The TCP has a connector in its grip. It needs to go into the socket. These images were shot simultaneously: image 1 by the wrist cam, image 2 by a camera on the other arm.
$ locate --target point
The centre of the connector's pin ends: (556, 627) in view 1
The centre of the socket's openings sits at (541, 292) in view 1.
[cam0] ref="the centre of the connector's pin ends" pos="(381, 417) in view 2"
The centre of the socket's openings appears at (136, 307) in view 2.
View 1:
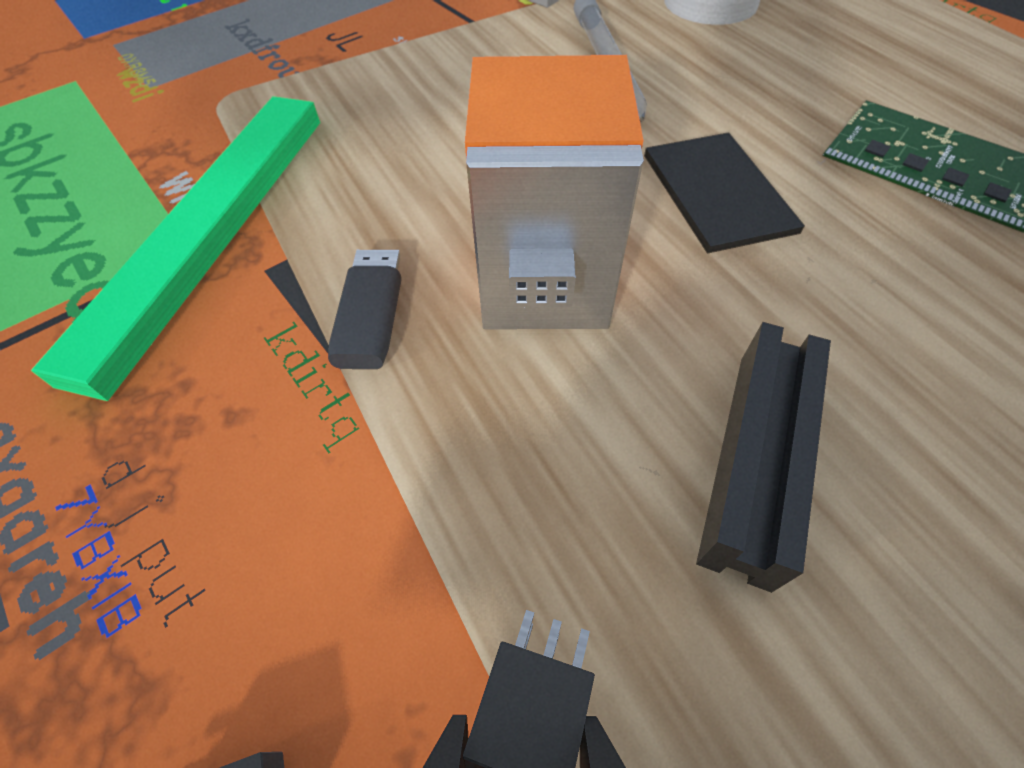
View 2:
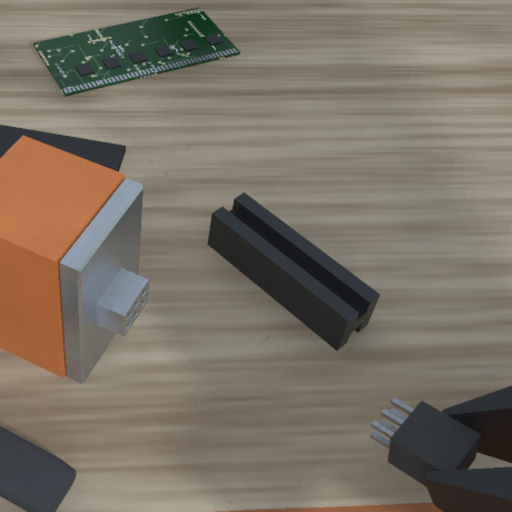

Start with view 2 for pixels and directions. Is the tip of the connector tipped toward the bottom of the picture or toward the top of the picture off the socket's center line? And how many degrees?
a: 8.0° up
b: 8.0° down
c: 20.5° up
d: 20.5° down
a
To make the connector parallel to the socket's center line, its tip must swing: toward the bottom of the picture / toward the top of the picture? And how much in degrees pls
8.0° down
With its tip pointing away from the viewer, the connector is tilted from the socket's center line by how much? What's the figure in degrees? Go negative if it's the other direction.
19.6
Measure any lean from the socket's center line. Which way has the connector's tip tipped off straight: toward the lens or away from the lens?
Away from the lens, by 19.6°.
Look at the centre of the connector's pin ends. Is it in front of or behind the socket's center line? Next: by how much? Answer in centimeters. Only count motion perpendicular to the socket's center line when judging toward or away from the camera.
0.3 cm behind
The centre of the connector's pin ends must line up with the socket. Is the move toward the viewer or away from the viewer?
toward
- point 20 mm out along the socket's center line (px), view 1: (543, 356)
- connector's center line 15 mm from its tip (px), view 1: (532, 716)
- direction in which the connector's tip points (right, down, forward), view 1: [0.31, -0.68, 0.67]
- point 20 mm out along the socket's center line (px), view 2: (195, 333)
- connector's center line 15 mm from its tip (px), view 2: (429, 446)
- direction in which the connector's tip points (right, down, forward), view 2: [-0.71, -0.38, 0.59]
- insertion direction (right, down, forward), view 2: [-0.89, -0.35, 0.28]
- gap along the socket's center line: 7.9 cm
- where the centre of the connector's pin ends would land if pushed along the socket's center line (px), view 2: (138, 310)
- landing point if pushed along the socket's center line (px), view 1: (546, 299)
